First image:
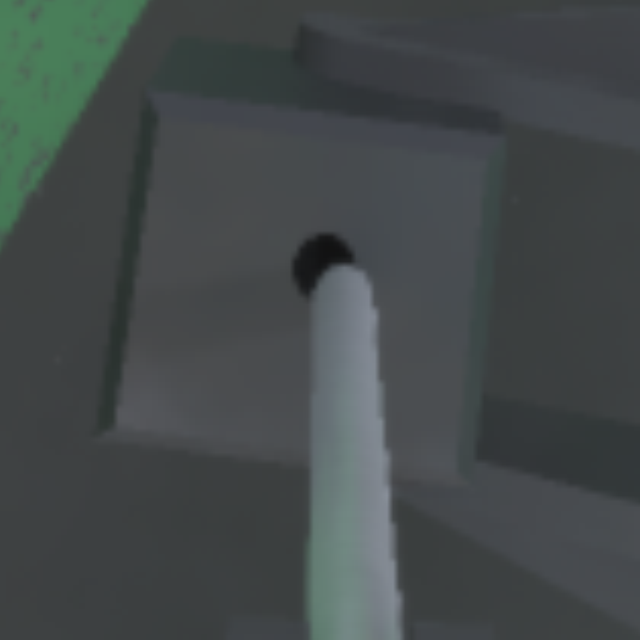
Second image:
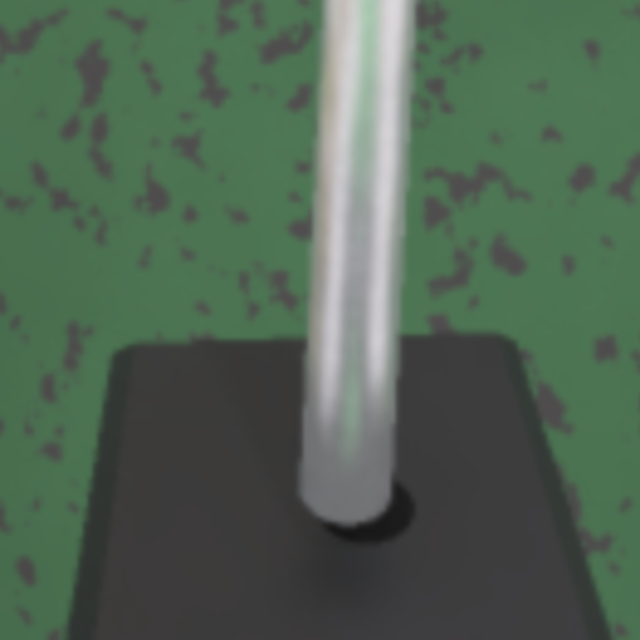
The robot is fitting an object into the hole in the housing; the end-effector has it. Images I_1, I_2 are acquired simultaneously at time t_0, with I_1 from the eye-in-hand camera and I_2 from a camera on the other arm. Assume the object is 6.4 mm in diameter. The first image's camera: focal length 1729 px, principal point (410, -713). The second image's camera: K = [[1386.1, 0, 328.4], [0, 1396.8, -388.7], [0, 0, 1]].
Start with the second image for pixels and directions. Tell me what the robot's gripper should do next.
Tilt the object's tail end 2.4° to the left, pivoting on its tip. Shift the object 1 mm to the right and 3 mm further from the camera. Then guide it straight in.
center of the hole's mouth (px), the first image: (324, 268)
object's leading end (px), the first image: (343, 297)
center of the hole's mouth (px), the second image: (365, 507)
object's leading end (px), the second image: (345, 489)
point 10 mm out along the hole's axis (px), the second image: (366, 374)
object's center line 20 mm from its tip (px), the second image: (358, 217)
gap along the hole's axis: 3 mm
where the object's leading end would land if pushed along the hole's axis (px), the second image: (345, 533)
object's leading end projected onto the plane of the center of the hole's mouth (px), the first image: (343, 287)
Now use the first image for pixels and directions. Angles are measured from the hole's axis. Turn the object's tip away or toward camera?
toward
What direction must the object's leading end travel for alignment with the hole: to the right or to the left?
left
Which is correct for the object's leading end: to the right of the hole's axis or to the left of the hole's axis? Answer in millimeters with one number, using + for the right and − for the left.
2
